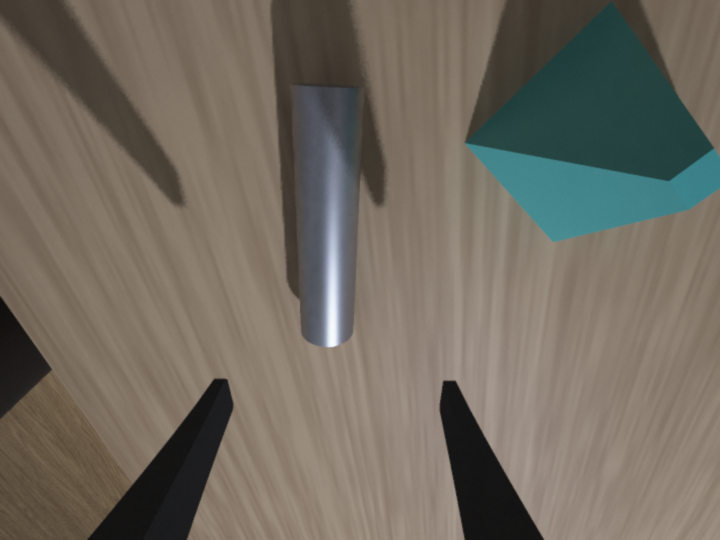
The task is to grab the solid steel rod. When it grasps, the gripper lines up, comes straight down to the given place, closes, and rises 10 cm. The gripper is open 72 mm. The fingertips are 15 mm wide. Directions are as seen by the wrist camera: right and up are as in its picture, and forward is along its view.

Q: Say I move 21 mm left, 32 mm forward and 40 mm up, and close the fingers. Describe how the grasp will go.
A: It's held firmly, and lifts cleanly.

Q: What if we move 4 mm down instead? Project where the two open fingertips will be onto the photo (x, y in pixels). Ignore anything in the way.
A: (230, 404) and (441, 406)

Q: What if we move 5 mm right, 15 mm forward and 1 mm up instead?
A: (256, 376) and (444, 378)
